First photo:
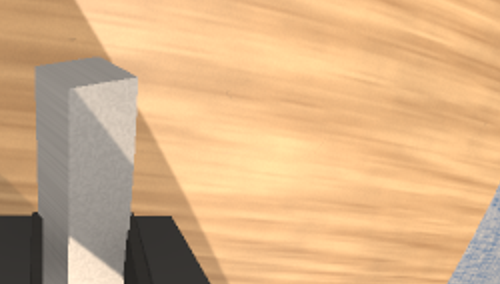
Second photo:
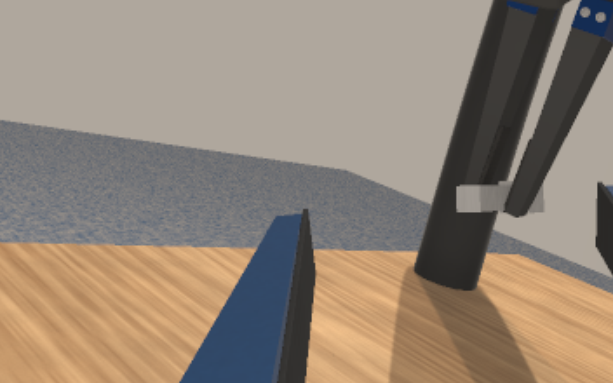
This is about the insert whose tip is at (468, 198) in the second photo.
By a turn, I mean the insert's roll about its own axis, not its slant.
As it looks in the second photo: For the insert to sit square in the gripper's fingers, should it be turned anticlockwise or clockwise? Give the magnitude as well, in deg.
25° clockwise
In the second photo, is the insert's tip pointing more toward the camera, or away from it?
Toward
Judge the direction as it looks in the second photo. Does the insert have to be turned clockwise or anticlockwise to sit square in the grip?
Clockwise
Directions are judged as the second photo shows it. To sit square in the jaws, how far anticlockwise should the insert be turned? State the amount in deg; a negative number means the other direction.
-25
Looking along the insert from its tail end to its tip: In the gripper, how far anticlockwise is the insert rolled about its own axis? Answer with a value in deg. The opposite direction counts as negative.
-25
